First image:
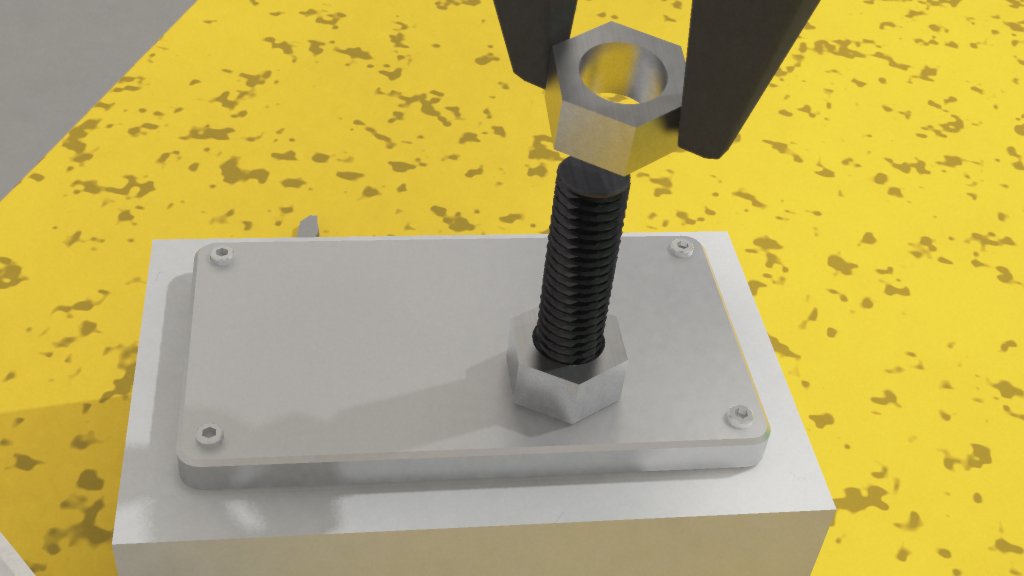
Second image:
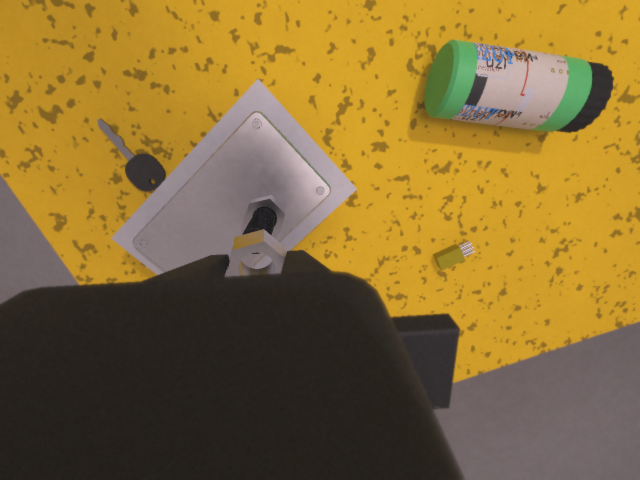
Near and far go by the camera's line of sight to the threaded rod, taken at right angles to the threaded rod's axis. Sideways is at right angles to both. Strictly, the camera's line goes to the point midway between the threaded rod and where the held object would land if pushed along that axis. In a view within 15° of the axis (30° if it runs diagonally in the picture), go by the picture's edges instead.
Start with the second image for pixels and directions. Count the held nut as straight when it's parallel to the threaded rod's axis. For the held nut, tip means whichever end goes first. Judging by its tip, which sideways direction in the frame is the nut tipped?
Left

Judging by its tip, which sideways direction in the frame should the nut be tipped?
Right

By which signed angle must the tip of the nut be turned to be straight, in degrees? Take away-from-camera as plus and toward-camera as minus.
+5°

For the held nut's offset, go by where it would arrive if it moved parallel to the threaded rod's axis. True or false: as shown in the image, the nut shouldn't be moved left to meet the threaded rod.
False
